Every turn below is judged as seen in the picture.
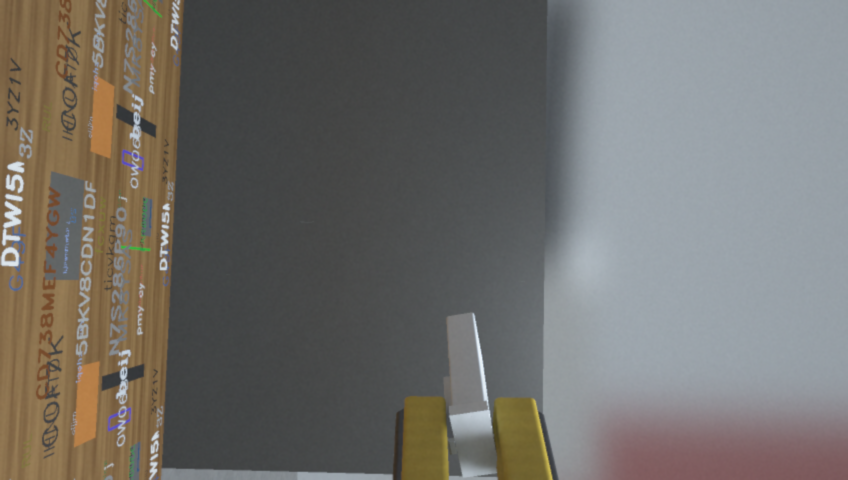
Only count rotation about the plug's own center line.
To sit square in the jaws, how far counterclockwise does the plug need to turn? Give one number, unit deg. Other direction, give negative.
-12

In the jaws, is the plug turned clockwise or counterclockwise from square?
counterclockwise
